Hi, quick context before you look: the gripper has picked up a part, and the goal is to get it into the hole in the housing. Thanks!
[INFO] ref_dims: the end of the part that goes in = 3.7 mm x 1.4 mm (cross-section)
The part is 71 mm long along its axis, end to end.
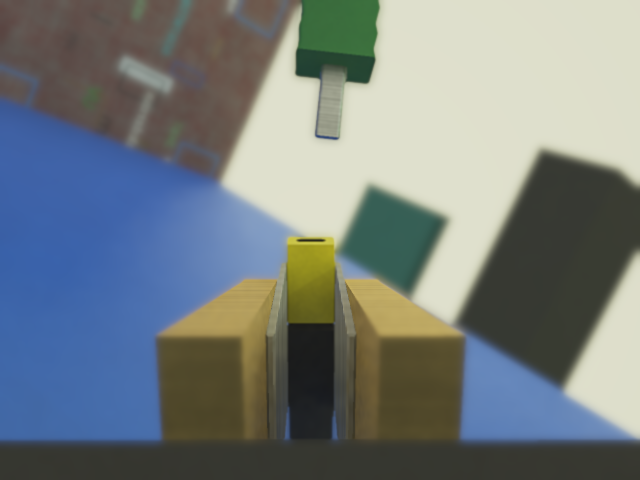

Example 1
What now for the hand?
Swing the part's back end 5.3° left and 28.6° to the near side, pivoting on its tip. Shift the part 2 mm left and 1 mm to the near side. Then guide it straight in.
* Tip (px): (327, 138)
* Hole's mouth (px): (311, 240)
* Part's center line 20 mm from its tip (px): (339, 8)
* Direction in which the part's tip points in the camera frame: [-0.10, 0.97, -0.22]
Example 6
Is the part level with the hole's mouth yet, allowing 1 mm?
No
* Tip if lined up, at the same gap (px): (310, 138)
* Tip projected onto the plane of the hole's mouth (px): (326, 239)
